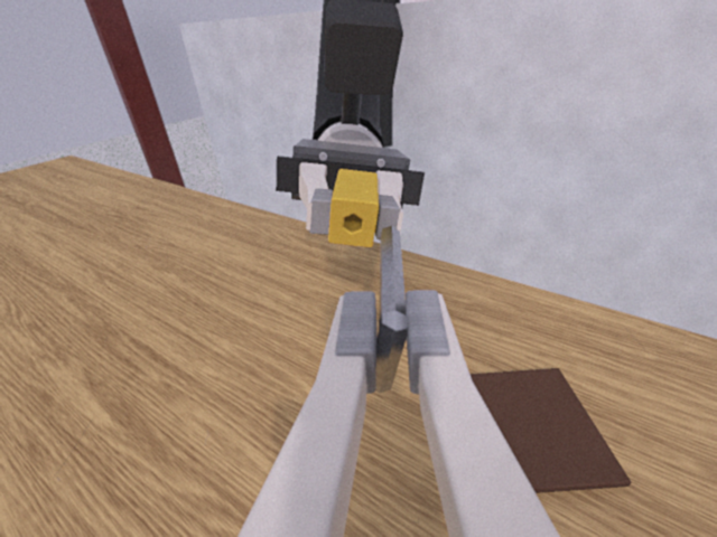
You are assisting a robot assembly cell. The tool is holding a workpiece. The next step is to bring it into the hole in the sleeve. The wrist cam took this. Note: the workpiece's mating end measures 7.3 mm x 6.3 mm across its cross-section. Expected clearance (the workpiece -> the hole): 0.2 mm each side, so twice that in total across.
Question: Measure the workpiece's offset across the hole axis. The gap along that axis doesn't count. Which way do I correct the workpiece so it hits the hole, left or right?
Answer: left
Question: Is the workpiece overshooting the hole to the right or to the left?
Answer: right
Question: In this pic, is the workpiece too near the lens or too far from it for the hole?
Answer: Too far
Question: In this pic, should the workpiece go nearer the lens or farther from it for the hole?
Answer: Nearer
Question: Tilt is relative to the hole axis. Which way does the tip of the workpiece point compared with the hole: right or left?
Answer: Right
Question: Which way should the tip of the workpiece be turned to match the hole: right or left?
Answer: Left
